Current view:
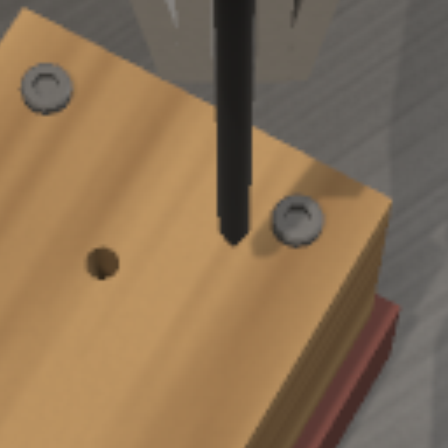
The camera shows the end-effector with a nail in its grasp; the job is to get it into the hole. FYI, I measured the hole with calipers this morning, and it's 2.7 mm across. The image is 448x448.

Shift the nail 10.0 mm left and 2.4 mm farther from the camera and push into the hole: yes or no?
Yes. It's already straight, so go ahead.
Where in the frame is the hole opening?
(102, 263)
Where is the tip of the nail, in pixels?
(234, 245)
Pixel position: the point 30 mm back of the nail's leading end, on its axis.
(234, 41)
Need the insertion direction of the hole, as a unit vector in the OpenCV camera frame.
[0.00, 0.26, 0.97]
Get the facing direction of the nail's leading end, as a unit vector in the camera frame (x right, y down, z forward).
[0.00, 0.26, 0.97]
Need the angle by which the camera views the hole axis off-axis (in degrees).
23.1 degrees
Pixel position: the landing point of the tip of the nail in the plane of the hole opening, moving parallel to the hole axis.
(234, 281)
